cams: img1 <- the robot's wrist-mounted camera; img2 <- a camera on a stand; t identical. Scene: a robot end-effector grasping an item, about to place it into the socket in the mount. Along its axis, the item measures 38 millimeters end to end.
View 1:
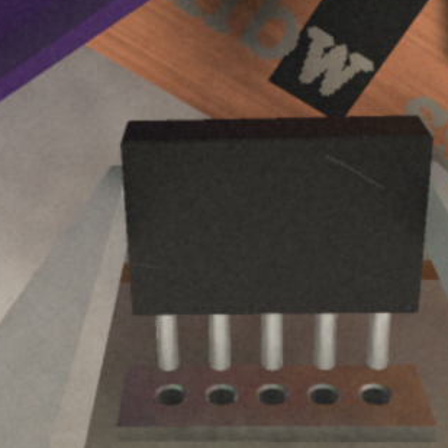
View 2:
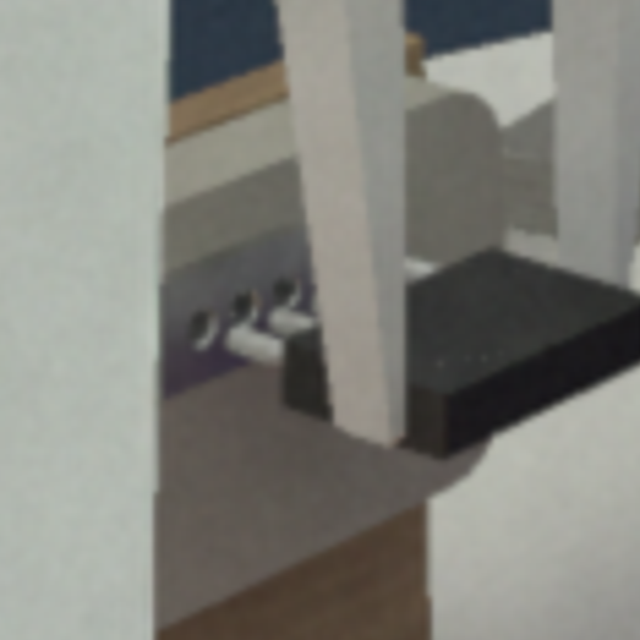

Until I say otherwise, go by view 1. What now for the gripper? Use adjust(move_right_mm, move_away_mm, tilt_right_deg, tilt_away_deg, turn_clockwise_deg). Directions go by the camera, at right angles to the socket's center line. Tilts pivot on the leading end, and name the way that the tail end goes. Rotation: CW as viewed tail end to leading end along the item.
adjust(0.1, -0.2, 0, 0, 0)
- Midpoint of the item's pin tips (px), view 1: (272, 364)
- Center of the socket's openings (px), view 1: (272, 394)
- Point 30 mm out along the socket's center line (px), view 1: (274, 222)
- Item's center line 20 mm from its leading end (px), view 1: (272, 248)
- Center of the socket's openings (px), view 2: (286, 290)
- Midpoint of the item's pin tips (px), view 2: (319, 302)
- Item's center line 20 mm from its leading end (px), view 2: (437, 340)
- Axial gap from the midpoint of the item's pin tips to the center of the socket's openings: 0.56 cm
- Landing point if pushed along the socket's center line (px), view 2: (287, 292)
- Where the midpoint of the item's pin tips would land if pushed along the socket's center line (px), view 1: (271, 393)
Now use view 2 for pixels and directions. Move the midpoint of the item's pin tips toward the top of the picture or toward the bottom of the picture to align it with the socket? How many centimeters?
0.01 cm up
